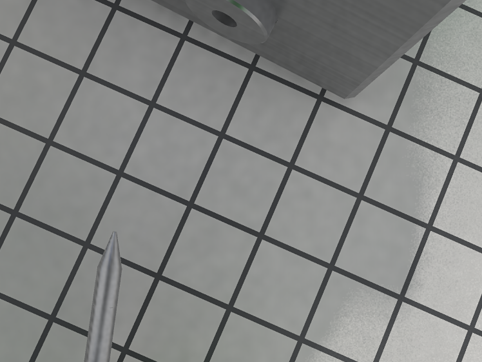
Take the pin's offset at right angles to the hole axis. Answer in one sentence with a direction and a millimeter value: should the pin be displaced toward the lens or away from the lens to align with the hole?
It should be displaced 2.3 mm toward the lens.
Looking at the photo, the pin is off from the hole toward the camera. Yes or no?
No
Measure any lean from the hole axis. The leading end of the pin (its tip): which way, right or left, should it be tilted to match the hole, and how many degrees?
Right, 20°
